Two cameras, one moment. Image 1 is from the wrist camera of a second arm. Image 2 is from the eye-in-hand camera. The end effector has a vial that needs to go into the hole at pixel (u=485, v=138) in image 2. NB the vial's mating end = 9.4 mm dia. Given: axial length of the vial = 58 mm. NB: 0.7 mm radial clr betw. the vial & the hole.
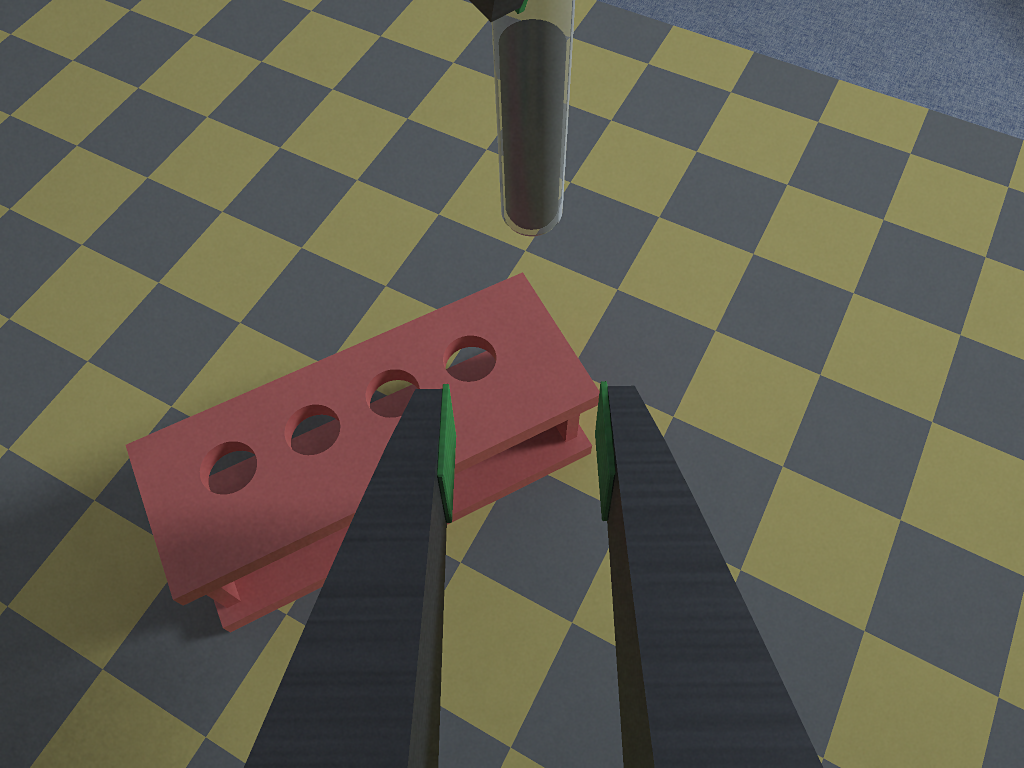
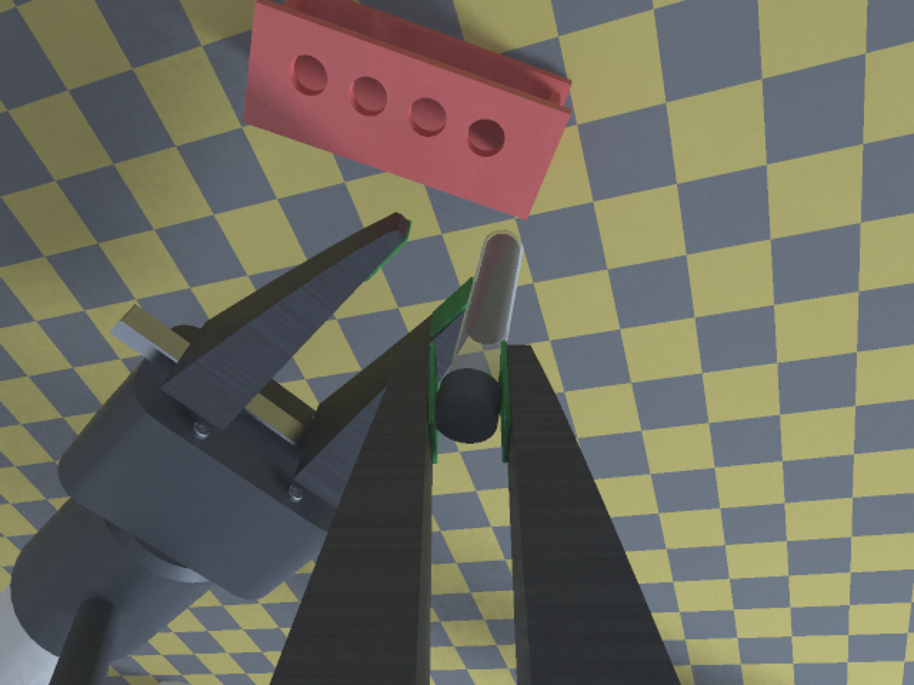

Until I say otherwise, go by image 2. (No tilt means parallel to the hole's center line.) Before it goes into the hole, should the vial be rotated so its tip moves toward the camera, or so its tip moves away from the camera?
It should be rotated so its tip moves away from the camera.
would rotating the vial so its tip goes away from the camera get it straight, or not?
yes
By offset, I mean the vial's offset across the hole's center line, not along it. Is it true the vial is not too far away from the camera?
No
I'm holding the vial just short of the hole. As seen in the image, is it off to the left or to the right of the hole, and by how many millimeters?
To the right, 10.6 mm
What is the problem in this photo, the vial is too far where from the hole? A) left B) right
B
